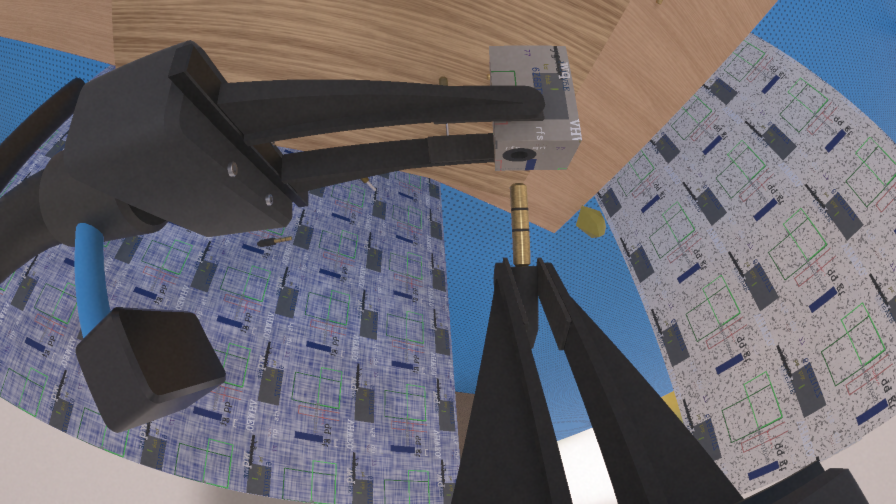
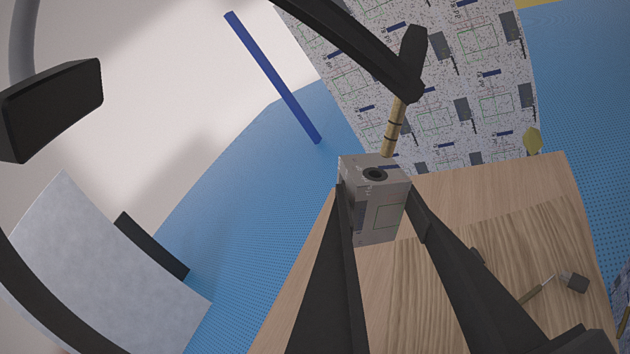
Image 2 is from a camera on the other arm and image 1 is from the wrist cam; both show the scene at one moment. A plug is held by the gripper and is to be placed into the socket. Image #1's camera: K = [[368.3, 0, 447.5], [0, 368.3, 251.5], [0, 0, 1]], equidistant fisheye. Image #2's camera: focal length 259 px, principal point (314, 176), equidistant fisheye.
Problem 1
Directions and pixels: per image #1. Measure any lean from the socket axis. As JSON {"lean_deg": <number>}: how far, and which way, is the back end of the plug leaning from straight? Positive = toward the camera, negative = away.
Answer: {"lean_deg": -7.7}
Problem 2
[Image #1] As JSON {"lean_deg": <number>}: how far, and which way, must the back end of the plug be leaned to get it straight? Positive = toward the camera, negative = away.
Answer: {"lean_deg": 7.7}
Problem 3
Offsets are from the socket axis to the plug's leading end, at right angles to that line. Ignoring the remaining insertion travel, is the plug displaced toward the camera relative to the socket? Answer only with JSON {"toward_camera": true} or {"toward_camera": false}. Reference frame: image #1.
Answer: {"toward_camera": false}
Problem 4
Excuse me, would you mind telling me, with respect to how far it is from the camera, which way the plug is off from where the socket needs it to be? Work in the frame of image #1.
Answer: Too far from the camera
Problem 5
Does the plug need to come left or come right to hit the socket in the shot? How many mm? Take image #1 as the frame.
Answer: Right, 1 mm
